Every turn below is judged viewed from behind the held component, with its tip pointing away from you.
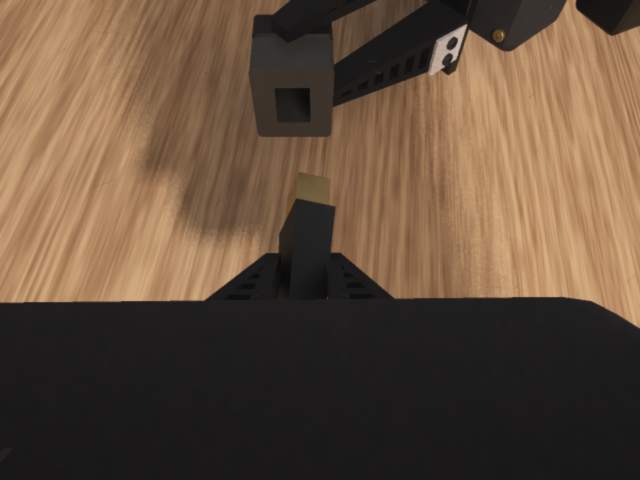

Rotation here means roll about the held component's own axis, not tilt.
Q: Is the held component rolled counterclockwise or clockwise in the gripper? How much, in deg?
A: 16.1 degrees clockwise

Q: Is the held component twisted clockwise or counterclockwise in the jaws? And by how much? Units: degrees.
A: 16.1 degrees clockwise
